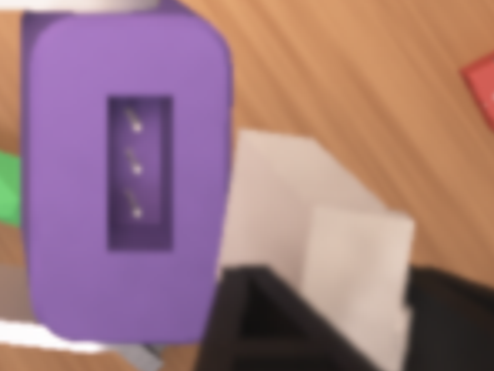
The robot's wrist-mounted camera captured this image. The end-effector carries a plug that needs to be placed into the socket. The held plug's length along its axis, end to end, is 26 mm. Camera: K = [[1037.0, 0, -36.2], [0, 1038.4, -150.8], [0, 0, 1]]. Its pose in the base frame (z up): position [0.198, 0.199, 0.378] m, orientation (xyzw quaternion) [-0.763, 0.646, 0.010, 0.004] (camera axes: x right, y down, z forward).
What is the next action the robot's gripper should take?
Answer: Turn the plug 8.3° counterclockwise, as seen from its rear end. Move the plug 9.8 mm left and 2.2 mm down in the image. Then guide it straight in.
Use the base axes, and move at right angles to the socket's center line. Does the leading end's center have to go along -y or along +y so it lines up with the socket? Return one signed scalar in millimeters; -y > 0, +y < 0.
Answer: -9.3
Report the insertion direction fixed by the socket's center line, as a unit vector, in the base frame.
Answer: [0.00, 0.02, -1.00]
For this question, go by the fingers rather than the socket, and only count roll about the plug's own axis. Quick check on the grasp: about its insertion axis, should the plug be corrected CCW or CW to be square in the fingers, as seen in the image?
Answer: CCW
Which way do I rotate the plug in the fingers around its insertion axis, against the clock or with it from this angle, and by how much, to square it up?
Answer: Against the clock, 8.3°
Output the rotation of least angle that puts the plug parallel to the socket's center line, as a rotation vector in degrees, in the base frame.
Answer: [0, 1, 0]
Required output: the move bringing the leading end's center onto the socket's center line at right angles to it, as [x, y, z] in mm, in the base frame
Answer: [-3.7, 9.3, 0.2]
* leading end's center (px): (261, 223)
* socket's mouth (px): (140, 173)
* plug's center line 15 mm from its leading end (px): (304, 281)
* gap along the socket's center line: 24.4 mm
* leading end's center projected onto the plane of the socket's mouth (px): (210, 157)
